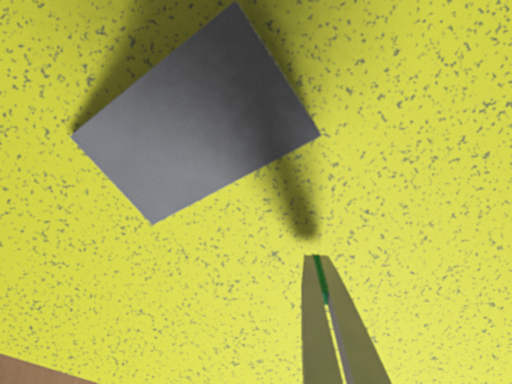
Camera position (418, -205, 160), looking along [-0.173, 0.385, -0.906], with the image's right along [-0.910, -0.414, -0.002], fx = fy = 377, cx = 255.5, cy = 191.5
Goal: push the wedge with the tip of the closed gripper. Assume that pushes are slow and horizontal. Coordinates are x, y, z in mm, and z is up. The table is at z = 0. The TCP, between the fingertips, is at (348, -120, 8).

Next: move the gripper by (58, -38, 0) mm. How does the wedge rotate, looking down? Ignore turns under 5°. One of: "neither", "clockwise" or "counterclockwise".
neither
